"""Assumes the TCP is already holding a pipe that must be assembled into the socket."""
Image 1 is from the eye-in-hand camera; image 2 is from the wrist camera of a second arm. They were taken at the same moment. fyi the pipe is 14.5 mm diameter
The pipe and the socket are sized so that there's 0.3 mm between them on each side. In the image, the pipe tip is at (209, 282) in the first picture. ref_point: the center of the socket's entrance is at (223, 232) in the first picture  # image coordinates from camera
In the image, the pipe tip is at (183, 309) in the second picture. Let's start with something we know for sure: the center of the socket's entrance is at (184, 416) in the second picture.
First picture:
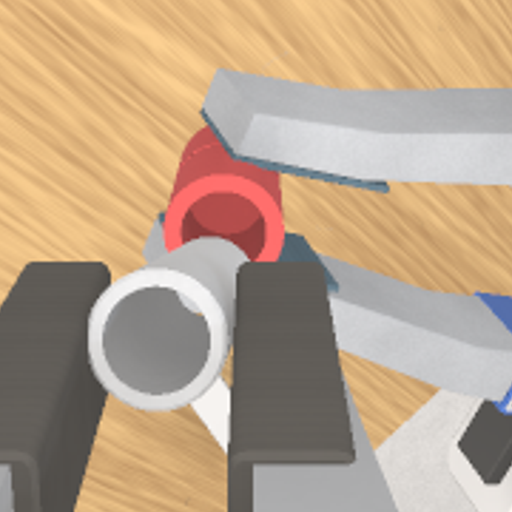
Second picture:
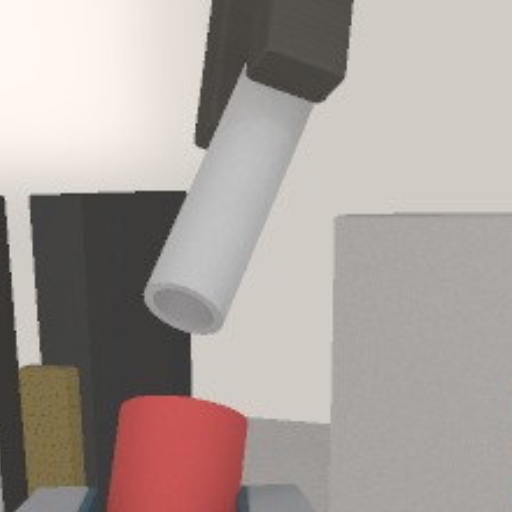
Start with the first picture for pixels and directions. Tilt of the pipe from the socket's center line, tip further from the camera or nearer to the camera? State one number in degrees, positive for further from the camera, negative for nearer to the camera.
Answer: 16

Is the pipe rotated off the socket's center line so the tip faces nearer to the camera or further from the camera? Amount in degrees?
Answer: 16° further

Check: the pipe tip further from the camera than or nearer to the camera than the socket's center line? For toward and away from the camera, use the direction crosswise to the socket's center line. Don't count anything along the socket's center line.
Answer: Further

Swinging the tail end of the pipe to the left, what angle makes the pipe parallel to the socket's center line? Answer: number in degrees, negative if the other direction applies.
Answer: -4

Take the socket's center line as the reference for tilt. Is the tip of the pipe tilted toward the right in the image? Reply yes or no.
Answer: yes

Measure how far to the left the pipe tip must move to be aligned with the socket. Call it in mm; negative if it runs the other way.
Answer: -1
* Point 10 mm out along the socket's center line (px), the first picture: (221, 251)
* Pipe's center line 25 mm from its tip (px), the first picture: (193, 299)
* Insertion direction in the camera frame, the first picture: [0.00, -0.29, 0.96]
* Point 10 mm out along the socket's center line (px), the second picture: (191, 359)
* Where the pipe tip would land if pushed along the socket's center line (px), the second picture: (169, 416)
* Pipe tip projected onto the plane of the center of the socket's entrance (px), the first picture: (214, 243)

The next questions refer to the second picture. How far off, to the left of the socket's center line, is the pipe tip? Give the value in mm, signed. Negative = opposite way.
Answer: 2

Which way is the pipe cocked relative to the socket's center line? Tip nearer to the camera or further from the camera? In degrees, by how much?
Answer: 8° nearer

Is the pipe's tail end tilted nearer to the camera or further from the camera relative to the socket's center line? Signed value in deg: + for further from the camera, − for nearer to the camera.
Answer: 8
